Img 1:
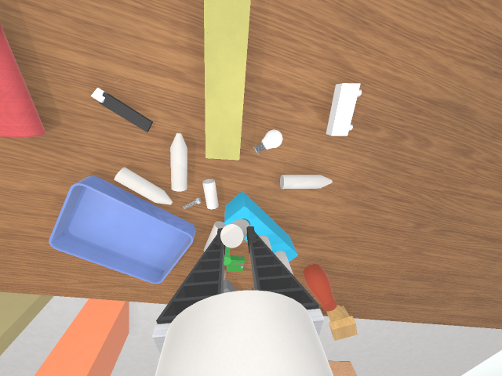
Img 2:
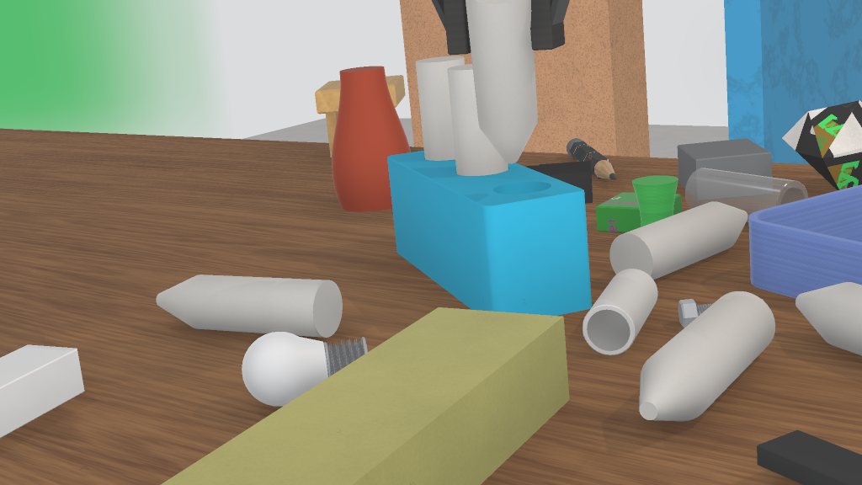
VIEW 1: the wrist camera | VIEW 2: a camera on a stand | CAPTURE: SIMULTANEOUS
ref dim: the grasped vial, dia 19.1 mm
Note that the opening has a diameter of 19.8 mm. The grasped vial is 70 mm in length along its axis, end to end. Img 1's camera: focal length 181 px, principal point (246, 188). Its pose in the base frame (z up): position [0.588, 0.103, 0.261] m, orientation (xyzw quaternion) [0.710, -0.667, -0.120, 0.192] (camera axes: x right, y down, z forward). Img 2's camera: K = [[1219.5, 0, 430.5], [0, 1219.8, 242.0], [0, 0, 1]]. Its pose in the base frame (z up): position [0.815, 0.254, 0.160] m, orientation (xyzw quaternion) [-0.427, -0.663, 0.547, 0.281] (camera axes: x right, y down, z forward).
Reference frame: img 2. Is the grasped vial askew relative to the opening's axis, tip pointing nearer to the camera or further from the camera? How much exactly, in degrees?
33° further
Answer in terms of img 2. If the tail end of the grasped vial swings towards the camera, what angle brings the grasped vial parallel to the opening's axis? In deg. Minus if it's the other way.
-33
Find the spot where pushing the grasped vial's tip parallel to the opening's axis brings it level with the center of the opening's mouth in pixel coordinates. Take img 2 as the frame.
(514, 192)
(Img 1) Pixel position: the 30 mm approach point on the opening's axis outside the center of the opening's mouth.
(244, 241)
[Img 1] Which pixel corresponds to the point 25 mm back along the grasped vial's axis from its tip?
(240, 228)
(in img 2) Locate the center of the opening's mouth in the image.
(522, 187)
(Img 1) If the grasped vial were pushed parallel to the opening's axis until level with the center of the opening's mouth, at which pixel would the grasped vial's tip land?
(242, 220)
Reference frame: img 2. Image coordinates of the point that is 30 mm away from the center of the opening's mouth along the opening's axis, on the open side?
(515, 99)
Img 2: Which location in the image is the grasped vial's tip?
(511, 158)
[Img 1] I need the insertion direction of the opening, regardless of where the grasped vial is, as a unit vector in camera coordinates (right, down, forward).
[-0.09, -0.43, 0.90]
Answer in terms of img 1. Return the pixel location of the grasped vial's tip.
(243, 225)
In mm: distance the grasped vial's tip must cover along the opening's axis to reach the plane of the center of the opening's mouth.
11.6 mm
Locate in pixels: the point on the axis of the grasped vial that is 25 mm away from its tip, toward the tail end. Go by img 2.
(506, 101)
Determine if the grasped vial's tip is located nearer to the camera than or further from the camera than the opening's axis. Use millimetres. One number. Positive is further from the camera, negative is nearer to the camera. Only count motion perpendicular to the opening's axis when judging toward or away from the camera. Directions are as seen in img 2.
-7.1
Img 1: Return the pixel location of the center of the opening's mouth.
(242, 225)
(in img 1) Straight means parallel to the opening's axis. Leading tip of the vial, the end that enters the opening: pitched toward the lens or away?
Away
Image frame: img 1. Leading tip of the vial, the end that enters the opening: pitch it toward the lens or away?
Toward the lens
